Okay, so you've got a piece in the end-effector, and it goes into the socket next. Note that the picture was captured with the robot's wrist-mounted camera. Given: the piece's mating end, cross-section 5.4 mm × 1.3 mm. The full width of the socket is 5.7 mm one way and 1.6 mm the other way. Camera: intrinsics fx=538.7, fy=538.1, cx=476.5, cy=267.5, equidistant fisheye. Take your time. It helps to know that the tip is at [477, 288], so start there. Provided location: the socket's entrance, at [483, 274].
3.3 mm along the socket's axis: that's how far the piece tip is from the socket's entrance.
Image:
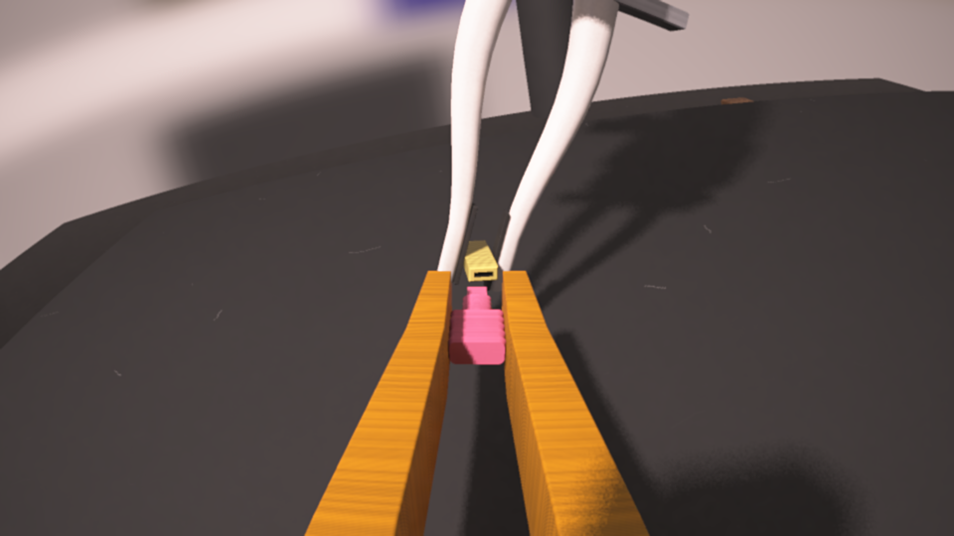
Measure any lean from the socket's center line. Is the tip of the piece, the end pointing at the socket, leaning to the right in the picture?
Yes

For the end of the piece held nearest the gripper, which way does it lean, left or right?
left

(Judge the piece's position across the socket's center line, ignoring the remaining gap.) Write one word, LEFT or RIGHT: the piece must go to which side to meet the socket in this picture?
RIGHT

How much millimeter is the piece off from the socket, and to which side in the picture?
3 mm to the left

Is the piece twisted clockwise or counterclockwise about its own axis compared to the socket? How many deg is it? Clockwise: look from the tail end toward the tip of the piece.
0 degrees

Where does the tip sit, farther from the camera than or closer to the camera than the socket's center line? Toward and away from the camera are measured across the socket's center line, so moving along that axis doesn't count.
farther

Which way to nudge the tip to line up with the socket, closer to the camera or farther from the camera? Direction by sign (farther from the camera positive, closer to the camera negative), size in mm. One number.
-2

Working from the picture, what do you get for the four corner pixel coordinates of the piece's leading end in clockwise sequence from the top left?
[467, 286], [486, 286], [486, 290], [467, 290]

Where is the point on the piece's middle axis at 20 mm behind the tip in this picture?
[477, 321]

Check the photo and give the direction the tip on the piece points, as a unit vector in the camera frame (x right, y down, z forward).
[0.00, -0.38, 0.92]

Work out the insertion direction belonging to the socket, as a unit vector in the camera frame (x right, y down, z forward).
[-0.14, -0.37, 0.92]

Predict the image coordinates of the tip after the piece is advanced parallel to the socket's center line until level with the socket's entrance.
[475, 284]

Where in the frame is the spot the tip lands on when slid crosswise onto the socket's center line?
[485, 278]
